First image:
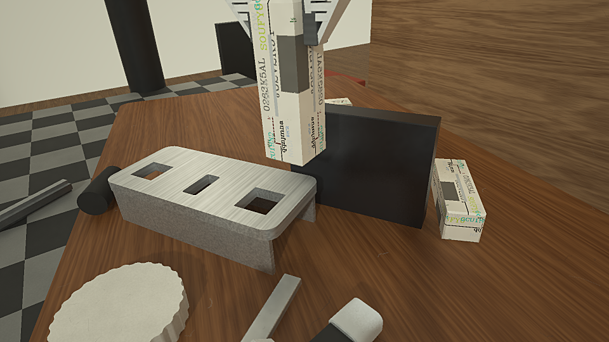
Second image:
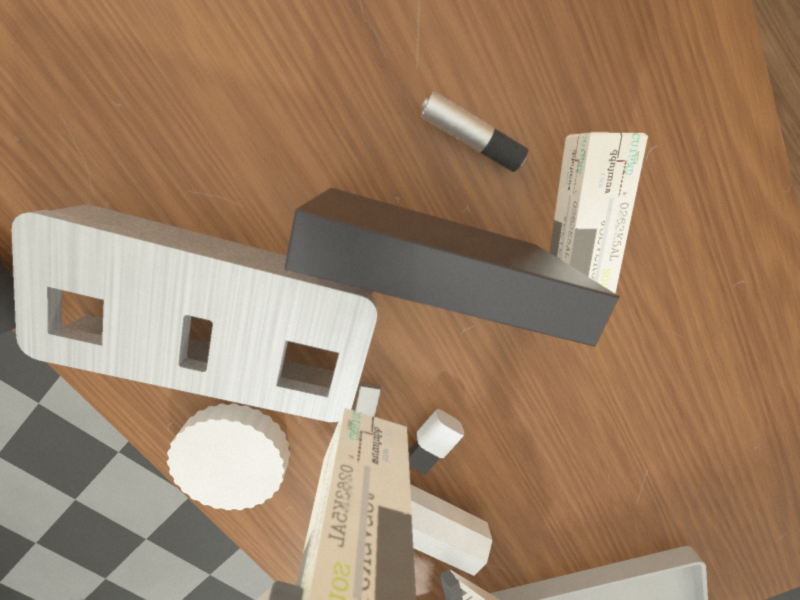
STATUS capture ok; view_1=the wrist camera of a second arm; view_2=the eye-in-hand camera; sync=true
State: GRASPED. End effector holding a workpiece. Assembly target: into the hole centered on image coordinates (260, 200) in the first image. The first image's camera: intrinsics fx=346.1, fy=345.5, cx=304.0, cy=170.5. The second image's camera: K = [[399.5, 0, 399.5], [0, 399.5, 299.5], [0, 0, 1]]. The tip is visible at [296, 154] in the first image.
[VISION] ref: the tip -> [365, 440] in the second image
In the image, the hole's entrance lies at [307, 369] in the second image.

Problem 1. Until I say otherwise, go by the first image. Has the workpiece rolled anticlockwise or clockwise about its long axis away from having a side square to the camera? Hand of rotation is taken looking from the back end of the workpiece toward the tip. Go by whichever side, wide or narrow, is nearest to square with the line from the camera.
Clockwise

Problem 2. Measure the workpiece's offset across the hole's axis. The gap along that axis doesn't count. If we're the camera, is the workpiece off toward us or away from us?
toward us

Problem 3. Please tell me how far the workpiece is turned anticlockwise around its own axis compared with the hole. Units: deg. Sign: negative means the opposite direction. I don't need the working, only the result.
-5

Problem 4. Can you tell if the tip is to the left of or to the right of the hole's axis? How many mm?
Right, 21.5 mm

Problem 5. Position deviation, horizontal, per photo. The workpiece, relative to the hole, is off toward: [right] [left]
Right
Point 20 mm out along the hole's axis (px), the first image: [256, 170]
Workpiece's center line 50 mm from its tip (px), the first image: [289, 49]
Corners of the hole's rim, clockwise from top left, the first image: [233, 205], [255, 187], [286, 194], [265, 215]
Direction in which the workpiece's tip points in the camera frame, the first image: [0.05, 0.87, 0.48]
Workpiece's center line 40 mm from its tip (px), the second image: [354, 553]
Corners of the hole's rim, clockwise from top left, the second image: [285, 340], [339, 352], [327, 397], [275, 386]
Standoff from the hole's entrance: 34.7 mm
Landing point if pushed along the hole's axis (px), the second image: [369, 384]
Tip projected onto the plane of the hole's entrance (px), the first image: [299, 211]

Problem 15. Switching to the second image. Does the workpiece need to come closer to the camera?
Yes.

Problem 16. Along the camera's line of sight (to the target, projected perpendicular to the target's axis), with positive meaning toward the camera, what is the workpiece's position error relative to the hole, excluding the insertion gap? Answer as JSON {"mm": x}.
{"mm": -1.1}

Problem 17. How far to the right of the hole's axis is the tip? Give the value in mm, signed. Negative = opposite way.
+25.9

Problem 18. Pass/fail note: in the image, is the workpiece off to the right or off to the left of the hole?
Off to the right
